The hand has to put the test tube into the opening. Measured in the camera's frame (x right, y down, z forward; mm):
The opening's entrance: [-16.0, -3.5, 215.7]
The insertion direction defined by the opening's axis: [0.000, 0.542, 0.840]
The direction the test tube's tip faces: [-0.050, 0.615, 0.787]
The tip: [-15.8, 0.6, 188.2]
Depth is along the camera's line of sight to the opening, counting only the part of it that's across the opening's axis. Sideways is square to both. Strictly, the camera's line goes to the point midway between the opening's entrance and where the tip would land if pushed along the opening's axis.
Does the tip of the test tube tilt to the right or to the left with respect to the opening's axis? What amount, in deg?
4° left

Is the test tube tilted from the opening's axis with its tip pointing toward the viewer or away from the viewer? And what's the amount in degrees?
5° toward

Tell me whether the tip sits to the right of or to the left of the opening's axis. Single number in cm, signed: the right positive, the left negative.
-0.24

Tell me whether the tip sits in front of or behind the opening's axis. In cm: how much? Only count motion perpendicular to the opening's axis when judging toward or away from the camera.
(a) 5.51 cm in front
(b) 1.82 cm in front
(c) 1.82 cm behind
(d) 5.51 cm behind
b
